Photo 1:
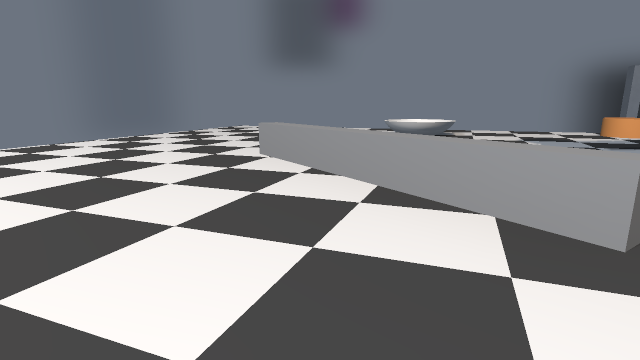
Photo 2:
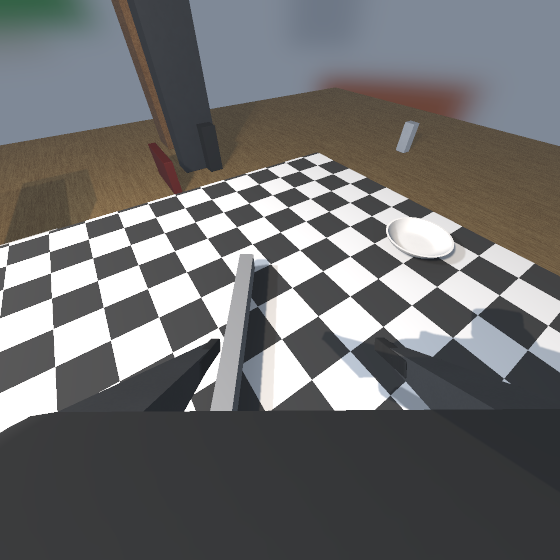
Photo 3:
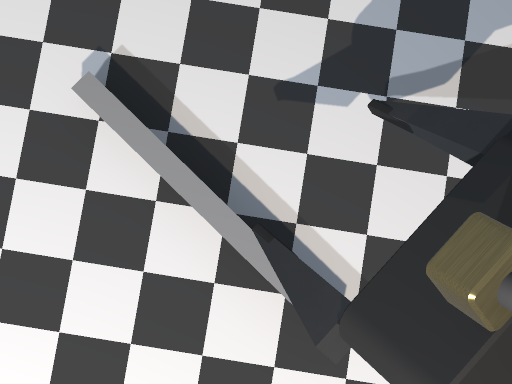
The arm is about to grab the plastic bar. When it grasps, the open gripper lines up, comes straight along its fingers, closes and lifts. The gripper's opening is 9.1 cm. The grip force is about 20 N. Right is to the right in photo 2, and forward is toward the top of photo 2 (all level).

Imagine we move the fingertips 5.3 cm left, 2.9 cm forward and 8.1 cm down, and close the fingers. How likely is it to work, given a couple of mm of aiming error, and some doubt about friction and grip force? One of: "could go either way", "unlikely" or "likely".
likely
